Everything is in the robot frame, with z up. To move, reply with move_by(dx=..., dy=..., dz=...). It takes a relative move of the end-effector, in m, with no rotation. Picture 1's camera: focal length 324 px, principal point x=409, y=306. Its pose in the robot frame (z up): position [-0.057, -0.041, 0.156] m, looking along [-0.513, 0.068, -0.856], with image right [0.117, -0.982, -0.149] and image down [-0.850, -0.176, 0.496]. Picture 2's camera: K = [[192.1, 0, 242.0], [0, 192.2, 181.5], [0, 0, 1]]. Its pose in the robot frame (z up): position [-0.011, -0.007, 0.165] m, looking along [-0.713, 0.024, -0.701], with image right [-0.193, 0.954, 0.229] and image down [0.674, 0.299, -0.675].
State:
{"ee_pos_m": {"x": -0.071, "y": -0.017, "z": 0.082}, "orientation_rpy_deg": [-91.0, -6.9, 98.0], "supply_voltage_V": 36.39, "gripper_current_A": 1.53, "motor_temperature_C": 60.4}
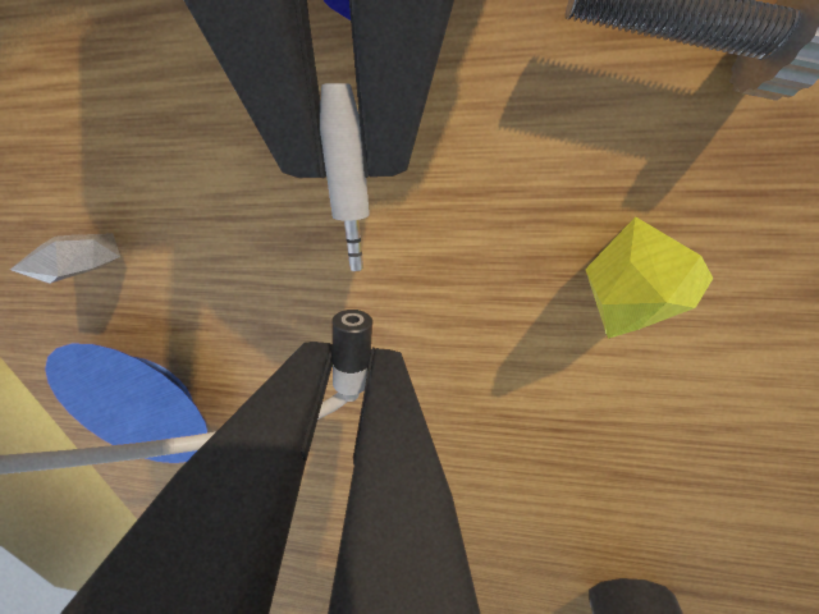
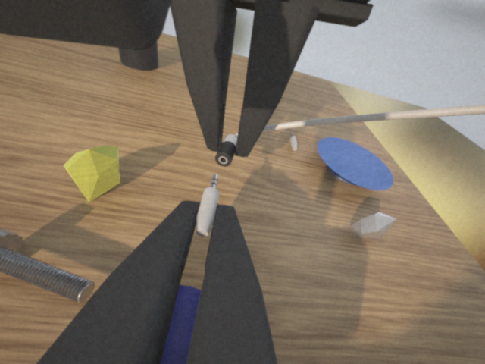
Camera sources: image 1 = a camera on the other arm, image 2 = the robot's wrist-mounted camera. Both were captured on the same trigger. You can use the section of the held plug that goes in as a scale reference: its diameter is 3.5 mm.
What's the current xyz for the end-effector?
{"x": -0.071, "y": -0.017, "z": 0.082}
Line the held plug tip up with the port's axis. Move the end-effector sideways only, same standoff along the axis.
move_by(dx=0.000, dy=0.000, dz=0.001)
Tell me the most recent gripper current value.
1.53 A
